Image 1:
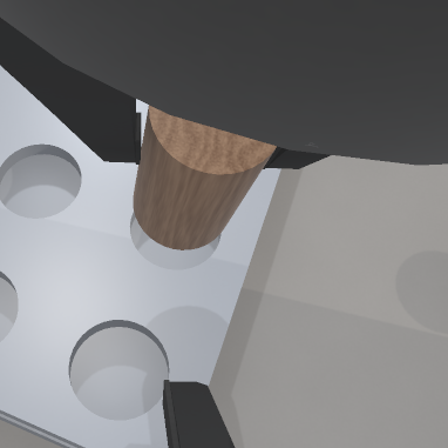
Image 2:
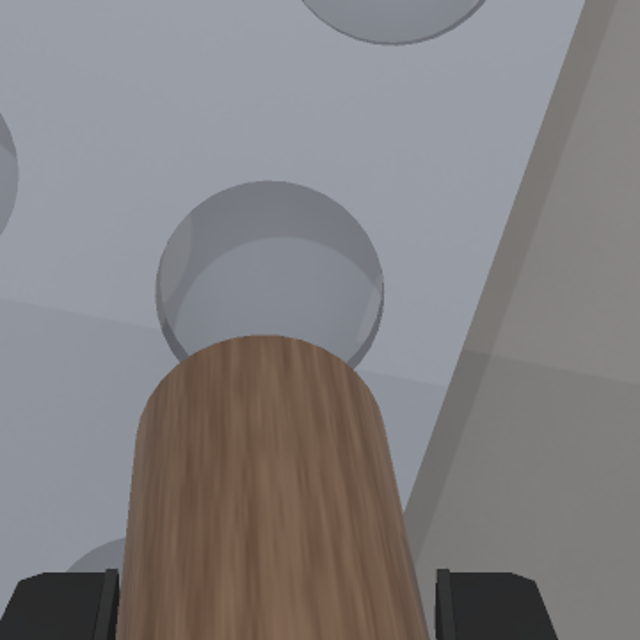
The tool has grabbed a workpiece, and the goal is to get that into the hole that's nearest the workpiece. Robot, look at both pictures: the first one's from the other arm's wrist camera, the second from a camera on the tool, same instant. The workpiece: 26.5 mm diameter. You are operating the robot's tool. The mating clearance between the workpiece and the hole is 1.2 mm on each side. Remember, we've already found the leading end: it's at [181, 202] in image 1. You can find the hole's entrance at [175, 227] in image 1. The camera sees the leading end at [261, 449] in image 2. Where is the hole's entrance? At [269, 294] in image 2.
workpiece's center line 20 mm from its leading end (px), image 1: [191, 177]
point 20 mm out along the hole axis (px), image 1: [178, 197]
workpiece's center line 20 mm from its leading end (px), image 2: [267, 555]
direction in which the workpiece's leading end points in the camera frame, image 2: [-0.06, -0.28, 0.96]
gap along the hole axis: 33.5 mm
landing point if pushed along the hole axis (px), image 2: [271, 365]
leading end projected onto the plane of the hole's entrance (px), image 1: [175, 254]
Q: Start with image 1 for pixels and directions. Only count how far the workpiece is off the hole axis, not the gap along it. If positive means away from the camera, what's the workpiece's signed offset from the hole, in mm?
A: -9.1 mm
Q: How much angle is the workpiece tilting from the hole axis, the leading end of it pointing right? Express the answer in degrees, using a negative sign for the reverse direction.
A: -4.5
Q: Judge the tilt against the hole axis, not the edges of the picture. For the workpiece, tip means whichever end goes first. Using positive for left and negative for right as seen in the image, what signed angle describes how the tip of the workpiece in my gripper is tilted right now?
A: 4.5°
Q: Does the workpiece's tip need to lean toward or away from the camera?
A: It needs to lean toward the camera.
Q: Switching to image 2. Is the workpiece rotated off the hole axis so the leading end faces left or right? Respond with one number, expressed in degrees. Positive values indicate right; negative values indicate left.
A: -3.6
